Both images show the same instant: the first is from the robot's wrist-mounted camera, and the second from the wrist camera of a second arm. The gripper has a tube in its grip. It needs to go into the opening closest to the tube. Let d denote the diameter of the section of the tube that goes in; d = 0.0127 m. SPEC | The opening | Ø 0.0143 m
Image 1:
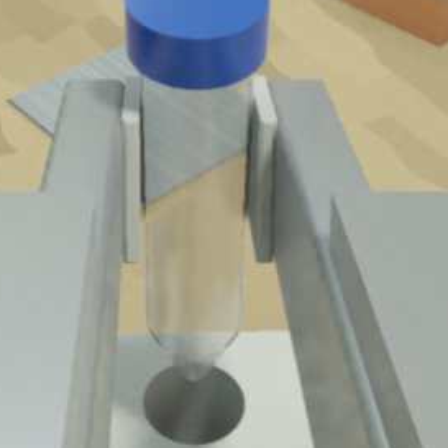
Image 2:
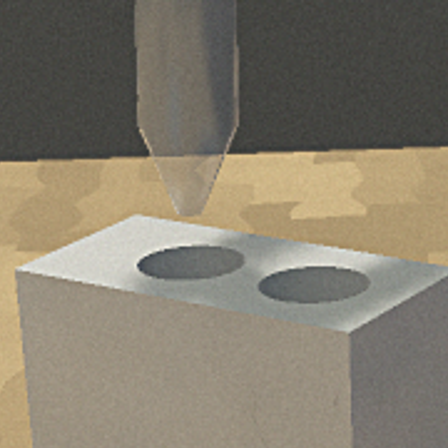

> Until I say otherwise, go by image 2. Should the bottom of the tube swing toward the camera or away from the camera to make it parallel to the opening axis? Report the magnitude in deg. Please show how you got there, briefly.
If it were straight, the tube would be seen about 73° from end-on
It's seen about 75° from end-on
Its top leans 75 - 73 = 2° away from the camera, so its bottom points toward the camera
=> 2 deg away
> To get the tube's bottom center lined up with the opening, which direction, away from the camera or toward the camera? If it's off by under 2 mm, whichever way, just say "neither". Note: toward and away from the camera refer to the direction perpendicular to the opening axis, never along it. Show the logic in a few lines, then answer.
Image 2: bottom at (189, 213), opening at (191, 262)
Image 1: bottom at (194, 370), opening at (194, 402)
Let g be the gap along the axis, d the offset away from image 2's camera, and s the offset to the right in image 2
s ≈ 0.2 mm
In image 2 it looks 6.4 mm out along the axis: 0.95 g + 0.31 d = 6.4
In image 1 it looks 4.1 mm out along the axis: 0.63 g - 0.59 d - 0.51 s = 4.1
Solving: g = 6.7 mm, d = 0.1 mm
=> neither
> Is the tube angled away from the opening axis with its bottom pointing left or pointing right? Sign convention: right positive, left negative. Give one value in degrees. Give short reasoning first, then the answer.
Bottom at (189, 213)
20 mm back along its center line: (186, 57)
If it were straight, that would be at (180, 58)
The difference has a component of 7.0 px right
At about 7.94 px/mm, that's 7.0 / 7.94 = 0.9 mm
Its top leans asin(0.9 / 20) = 3° that way, so its bottom points left
=> -3
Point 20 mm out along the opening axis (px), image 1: (196, 301)
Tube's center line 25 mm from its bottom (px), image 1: (195, 244)
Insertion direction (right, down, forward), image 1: [0.00, 0.83, 0.56]
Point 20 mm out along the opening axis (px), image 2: (182, 111)
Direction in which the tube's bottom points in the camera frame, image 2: [0.01, 0.91, 0.42]
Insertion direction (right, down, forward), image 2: [0.05, 0.89, 0.45]
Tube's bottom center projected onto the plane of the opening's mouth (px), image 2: (192, 262)
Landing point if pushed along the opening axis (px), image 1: (193, 402)
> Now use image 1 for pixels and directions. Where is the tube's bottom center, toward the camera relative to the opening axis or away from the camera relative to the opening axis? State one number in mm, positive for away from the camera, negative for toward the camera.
-0.1
